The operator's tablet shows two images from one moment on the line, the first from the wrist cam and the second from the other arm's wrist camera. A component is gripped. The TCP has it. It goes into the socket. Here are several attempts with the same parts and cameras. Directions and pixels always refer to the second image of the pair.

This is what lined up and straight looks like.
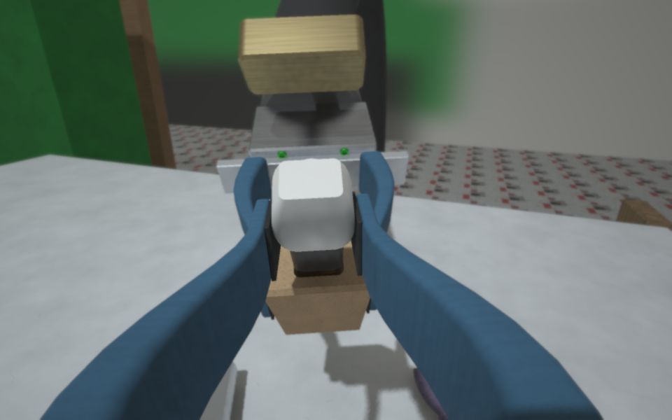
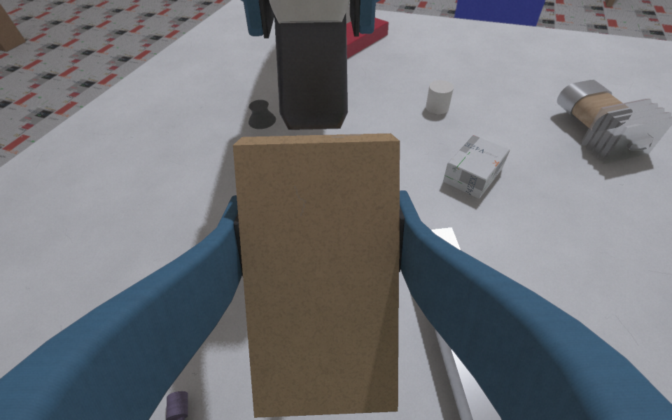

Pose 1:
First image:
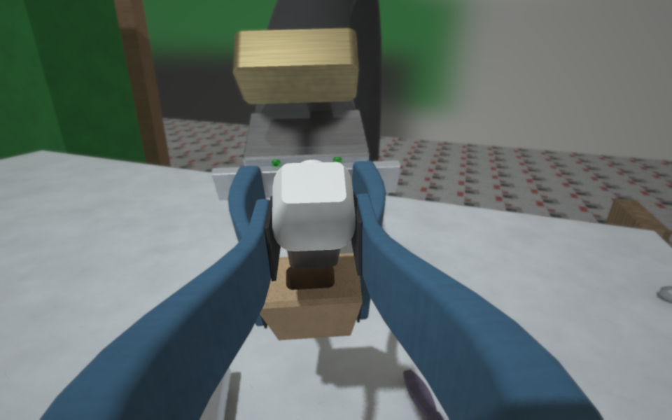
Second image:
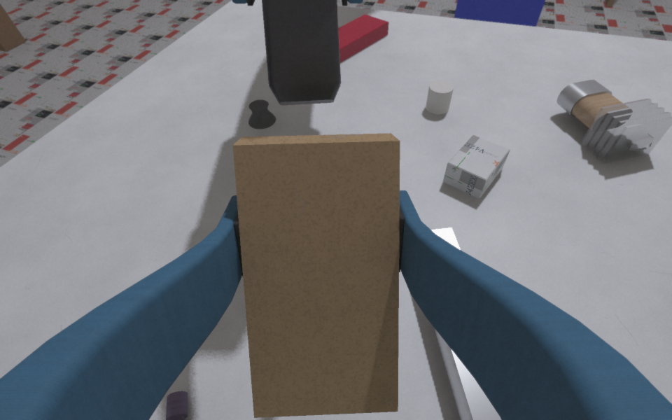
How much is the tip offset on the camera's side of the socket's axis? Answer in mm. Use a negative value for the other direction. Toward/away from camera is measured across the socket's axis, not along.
4
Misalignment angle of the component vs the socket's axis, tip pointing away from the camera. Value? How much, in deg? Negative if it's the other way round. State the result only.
-2
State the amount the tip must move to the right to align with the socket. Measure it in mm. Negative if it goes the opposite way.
2
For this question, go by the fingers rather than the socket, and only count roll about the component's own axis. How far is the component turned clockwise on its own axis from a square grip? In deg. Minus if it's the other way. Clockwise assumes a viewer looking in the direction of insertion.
0
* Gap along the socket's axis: 8 mm

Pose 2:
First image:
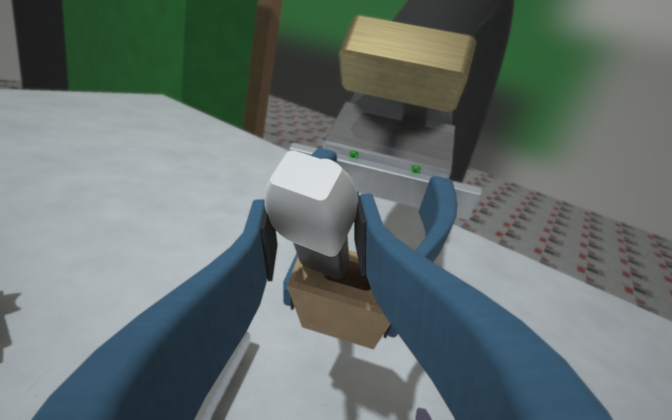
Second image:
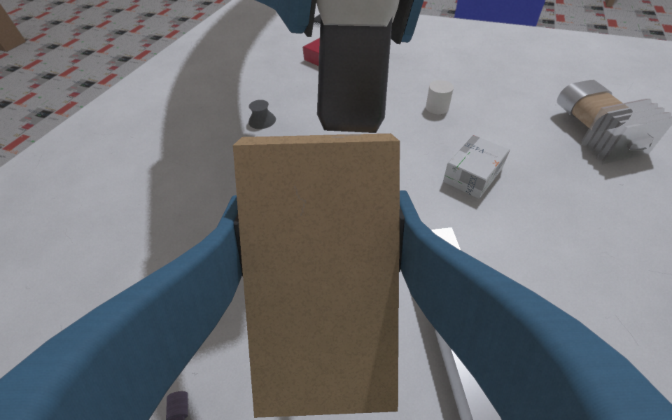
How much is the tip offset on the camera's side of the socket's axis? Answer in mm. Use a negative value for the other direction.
0
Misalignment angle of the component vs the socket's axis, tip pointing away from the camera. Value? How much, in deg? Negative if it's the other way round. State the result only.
1
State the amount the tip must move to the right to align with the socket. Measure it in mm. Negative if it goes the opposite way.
-9
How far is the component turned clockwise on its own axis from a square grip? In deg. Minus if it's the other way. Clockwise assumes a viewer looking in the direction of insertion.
28
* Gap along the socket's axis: 1 mm

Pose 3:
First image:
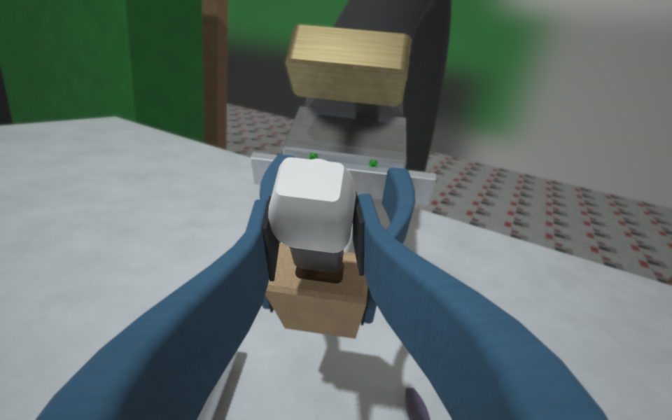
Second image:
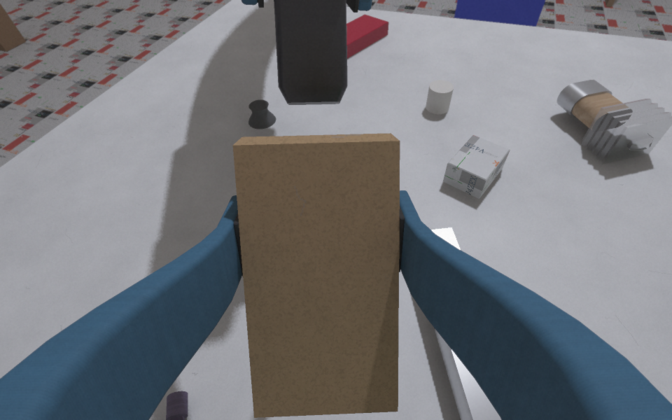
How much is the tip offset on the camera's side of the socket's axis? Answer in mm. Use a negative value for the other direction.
0
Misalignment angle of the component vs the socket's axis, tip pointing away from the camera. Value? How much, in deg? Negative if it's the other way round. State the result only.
0
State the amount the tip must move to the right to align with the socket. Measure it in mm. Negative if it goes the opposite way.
0
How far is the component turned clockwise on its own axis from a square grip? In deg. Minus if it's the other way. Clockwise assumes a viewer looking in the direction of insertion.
12
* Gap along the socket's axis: 8 mm

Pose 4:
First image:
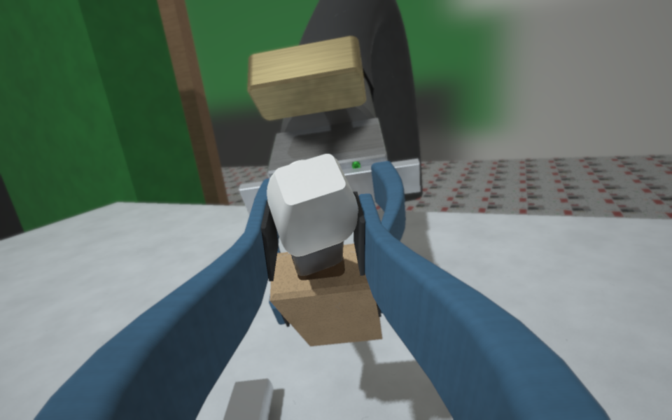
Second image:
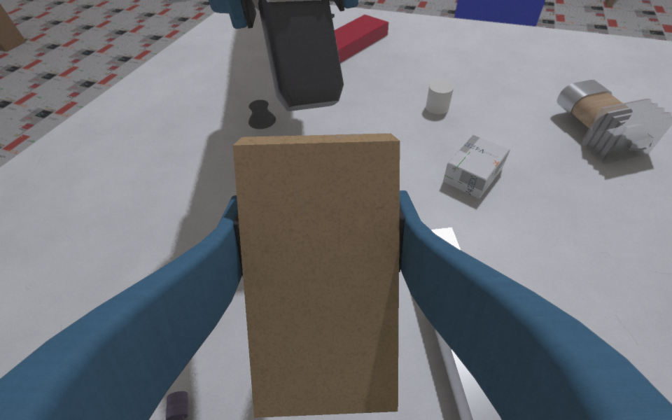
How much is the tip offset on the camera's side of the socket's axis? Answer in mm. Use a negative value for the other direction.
-2
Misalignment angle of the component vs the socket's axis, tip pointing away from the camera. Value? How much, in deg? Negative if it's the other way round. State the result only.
-5
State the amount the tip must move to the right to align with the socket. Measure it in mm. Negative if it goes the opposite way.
0
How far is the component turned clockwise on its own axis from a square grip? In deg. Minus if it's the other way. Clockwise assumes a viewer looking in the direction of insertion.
-17
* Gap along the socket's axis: 7 mm

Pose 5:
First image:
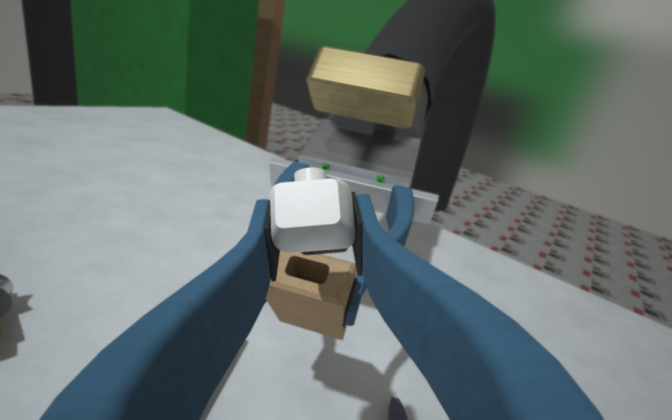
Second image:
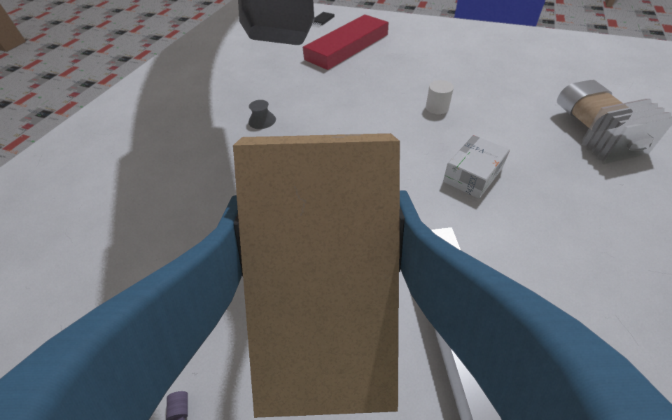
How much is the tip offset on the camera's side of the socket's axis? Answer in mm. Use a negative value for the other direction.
3
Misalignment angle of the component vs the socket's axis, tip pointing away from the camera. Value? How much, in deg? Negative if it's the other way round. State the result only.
-15
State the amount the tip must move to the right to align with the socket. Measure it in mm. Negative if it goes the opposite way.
8
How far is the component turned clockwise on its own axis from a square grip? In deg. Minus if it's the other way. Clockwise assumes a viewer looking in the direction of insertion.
-1
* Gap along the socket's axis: 22 mm
